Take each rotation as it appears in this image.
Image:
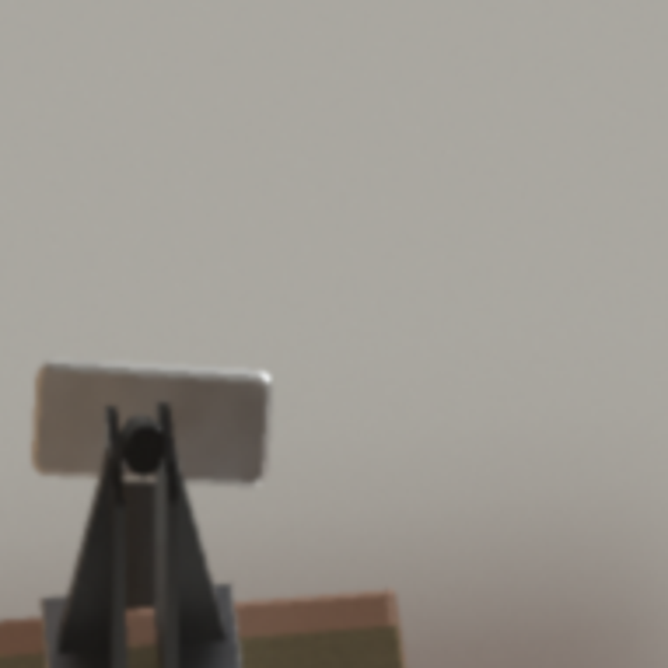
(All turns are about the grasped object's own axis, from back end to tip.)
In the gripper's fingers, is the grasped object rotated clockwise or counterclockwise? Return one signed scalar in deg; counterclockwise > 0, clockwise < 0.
-17

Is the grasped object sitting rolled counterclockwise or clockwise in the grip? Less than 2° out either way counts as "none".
clockwise
